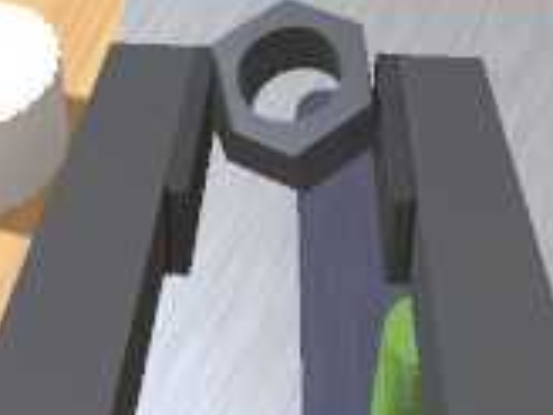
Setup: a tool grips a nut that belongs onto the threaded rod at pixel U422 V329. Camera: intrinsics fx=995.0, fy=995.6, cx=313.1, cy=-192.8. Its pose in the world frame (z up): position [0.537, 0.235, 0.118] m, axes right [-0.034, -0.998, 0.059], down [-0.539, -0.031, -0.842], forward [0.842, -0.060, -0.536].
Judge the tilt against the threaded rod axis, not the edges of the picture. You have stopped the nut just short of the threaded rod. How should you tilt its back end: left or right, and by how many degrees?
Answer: Right, 8°

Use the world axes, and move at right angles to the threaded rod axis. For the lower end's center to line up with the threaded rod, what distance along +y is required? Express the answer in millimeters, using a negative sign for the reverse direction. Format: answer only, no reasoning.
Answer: -18.1

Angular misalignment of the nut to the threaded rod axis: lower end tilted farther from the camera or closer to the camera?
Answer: farther

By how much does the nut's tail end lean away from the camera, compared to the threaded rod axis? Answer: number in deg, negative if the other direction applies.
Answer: -13

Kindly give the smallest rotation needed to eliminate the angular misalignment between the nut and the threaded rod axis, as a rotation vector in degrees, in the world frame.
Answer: [11, 11, 0]

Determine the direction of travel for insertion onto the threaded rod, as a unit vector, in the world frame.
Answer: [0.00, 0.00, -1.00]

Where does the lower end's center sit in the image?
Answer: [300, 113]

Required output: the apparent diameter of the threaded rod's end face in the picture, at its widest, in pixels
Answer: 77 px

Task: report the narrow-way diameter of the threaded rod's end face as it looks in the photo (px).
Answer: 67 px

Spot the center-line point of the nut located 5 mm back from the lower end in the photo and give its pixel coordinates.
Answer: [294, 89]

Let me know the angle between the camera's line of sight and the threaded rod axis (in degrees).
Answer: 31°

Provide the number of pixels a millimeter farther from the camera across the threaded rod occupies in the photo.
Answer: 7.4

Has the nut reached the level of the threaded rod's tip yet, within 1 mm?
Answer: no

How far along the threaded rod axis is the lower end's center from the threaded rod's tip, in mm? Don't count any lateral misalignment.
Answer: 40.6 mm

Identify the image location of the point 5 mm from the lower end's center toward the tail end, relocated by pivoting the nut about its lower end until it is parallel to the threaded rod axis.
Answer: [302, 81]

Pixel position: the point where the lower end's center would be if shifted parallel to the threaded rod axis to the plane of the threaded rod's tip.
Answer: [284, 324]
